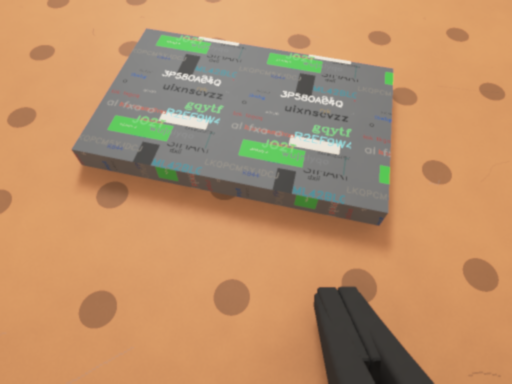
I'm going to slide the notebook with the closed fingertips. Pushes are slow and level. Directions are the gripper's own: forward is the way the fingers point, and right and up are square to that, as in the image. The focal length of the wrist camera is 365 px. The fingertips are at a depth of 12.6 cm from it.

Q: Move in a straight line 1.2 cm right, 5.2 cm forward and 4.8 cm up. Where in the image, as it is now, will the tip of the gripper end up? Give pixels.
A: (341, 138)

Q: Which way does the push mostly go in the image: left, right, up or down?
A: up

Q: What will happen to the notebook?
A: It slides, and turns counterclockwise by about 25° (seen from above).
